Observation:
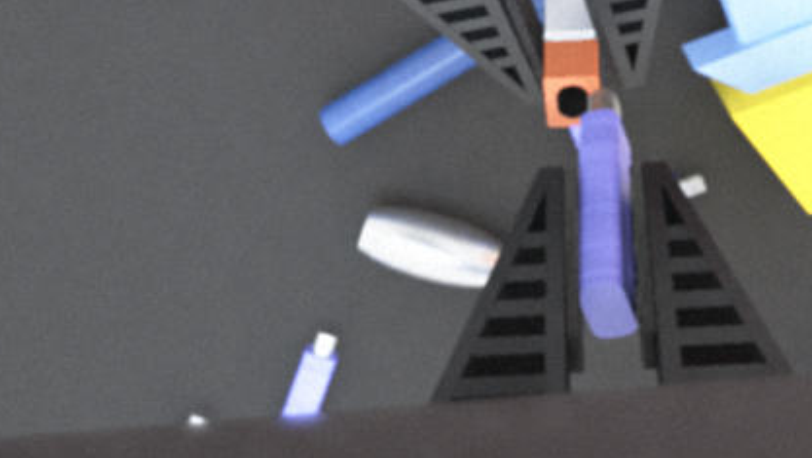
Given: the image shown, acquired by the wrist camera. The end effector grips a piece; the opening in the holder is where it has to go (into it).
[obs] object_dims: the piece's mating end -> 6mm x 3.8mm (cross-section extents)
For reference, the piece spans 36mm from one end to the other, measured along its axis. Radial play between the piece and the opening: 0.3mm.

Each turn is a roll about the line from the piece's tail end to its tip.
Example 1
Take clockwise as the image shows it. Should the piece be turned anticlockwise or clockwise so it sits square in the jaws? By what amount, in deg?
13° clockwise
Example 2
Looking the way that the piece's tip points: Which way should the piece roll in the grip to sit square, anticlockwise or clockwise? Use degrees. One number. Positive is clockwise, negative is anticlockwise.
+13
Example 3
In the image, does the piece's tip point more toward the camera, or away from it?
Away
